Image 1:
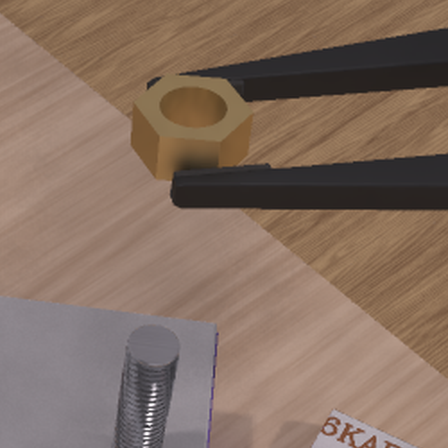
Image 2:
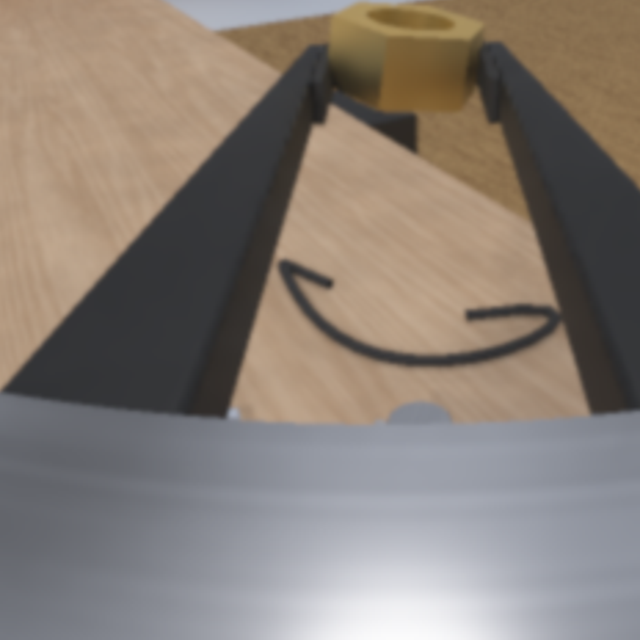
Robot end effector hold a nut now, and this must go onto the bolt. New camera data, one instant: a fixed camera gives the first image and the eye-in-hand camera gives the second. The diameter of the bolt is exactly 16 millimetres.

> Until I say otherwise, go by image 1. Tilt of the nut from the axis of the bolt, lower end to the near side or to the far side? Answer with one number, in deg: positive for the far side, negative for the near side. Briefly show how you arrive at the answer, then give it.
Lower end at (188, 151)
10 mm back along its center line: (192, 118)
If it were straight, that would be at (193, 122)
The difference has a component of 3.5 px to the far side
At about 2.85 px/mm, that's 3.5 / 2.85 = 1.2 mm
Its back end leans asin(1.2 / 10) = 7° that way, so its lower end points to the near side
Answer: -7

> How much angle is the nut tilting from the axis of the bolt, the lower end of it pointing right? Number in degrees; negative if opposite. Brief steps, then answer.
Lower end at (188, 151)
10 mm back along its center line: (192, 118)
If it were straight, that would be at (193, 122)
The difference has a component of 2.1 px left
At about 4.05 px/mm, that's 2.1 / 4.05 = 0.5 mm
Its back end leans asin(0.5 / 10) = 3° that way, so its lower end points right
Answer: 3
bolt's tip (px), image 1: (154, 344)
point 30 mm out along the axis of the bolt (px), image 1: (165, 277)
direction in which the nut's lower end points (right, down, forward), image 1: [-0.01, 0.68, 0.73]
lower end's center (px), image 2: (402, 88)
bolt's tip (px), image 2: (419, 421)
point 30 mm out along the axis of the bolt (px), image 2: (420, 320)
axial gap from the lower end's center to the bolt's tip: 82.8 mm
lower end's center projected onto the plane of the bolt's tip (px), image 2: (405, 420)
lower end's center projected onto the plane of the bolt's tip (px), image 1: (154, 353)
